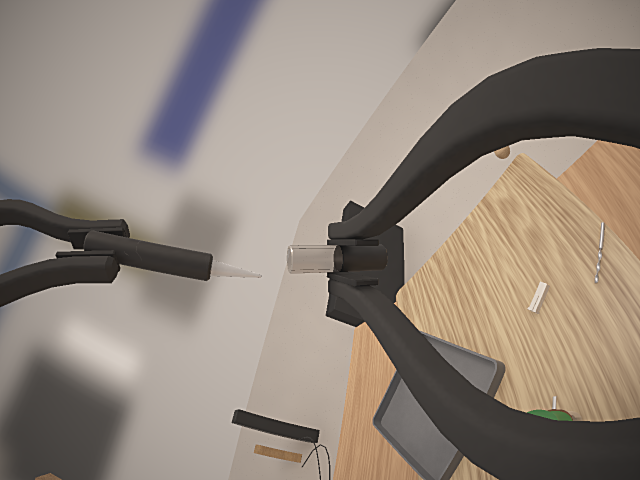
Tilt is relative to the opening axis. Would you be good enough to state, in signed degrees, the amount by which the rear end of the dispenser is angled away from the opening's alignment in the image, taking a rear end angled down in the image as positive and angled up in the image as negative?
-10°
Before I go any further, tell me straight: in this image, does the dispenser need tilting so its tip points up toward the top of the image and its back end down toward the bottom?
Yes
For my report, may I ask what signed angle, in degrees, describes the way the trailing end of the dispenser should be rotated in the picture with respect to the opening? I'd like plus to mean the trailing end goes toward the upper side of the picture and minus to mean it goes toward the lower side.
-10°
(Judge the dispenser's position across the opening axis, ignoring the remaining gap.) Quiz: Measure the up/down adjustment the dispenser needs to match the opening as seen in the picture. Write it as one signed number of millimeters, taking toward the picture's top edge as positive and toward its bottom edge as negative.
+7 mm
